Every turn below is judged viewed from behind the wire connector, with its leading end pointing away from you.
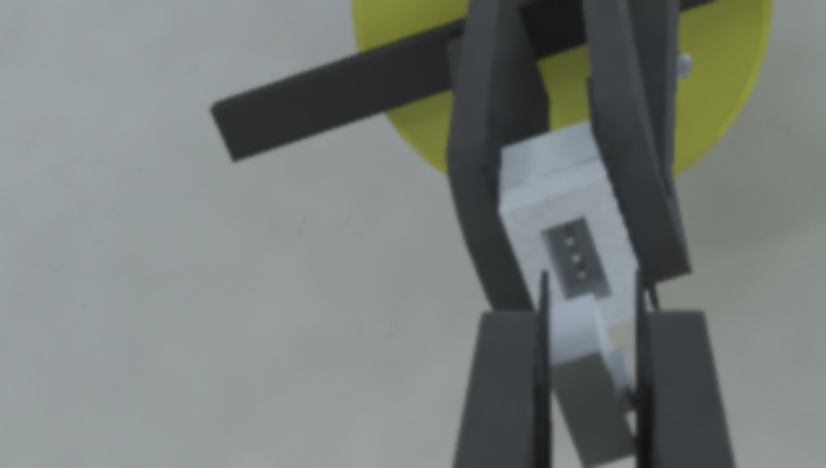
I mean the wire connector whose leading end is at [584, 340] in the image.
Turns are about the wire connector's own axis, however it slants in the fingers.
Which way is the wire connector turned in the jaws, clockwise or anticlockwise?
anticlockwise
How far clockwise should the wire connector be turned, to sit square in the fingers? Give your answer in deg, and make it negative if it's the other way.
18
